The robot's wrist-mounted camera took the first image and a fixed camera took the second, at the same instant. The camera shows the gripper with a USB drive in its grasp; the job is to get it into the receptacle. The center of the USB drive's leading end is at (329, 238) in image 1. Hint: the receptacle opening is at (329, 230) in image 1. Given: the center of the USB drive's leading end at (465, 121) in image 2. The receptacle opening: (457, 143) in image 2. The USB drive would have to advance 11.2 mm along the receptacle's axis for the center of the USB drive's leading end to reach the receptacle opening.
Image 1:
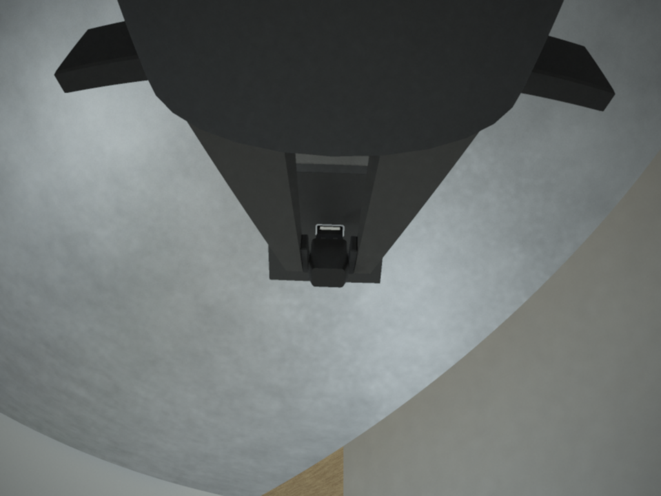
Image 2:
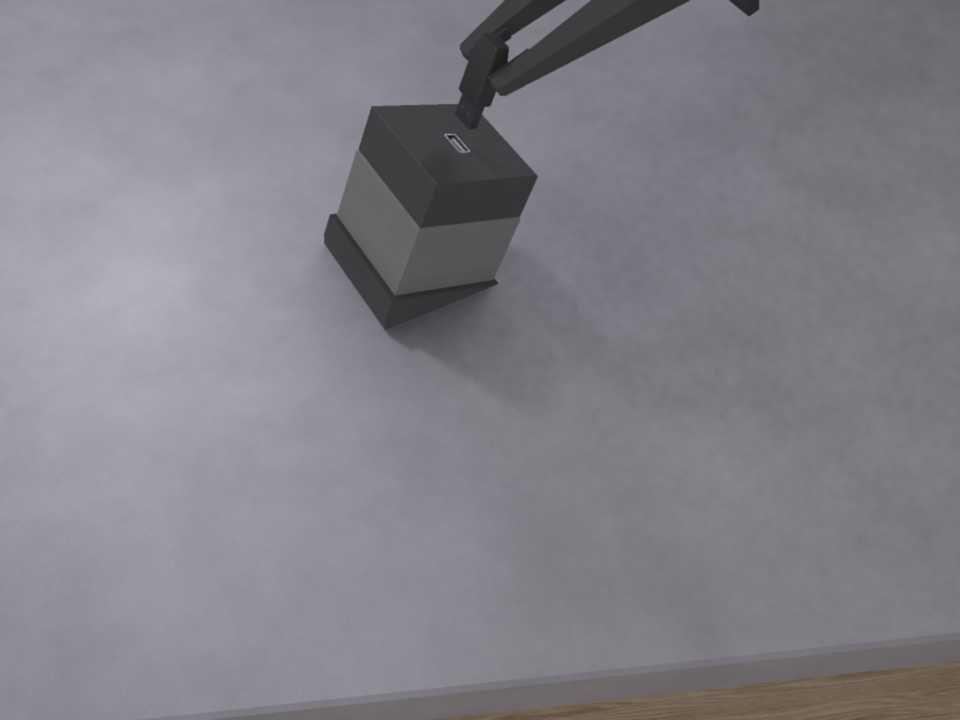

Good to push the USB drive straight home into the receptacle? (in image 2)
Yes. It's lined up and straight, so push it straight in.
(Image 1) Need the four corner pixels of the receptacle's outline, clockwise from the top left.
(317, 225), (343, 226), (342, 236), (316, 235)
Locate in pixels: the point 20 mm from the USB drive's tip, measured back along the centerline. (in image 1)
(328, 256)
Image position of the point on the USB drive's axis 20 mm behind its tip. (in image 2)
(480, 81)
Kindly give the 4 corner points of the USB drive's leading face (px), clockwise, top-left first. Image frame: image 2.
(454, 113), (462, 113), (476, 129), (468, 129)
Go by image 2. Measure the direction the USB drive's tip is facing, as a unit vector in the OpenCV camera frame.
[-0.33, 0.70, 0.64]
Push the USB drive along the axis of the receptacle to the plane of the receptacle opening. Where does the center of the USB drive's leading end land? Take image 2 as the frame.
(457, 143)
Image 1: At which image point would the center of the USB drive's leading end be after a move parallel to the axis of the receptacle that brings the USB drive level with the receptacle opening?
(329, 230)
